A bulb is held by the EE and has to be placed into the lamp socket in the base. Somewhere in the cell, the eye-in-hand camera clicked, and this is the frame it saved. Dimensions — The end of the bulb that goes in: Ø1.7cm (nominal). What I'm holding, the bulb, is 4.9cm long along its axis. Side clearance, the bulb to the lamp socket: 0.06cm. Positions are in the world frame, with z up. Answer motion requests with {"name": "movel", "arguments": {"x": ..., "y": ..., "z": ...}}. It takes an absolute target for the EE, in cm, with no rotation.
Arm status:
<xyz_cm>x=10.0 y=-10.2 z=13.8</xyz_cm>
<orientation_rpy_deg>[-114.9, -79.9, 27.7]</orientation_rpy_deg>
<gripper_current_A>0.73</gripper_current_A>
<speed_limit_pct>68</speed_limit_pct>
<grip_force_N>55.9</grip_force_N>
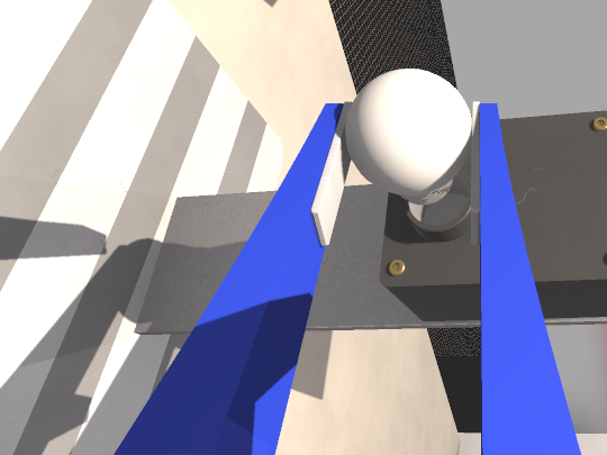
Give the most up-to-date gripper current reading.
0.73 A
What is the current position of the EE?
x=10.0 y=-10.2 z=13.8
